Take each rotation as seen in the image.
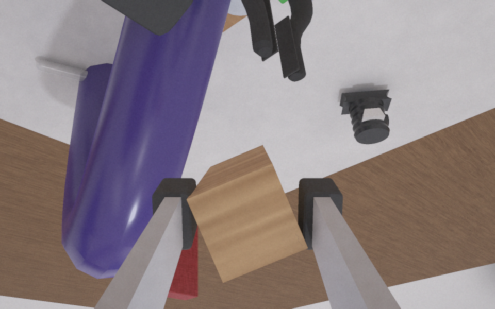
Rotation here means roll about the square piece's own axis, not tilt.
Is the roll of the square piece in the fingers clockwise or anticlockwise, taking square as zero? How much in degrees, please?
23° anticlockwise
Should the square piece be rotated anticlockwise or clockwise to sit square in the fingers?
Clockwise
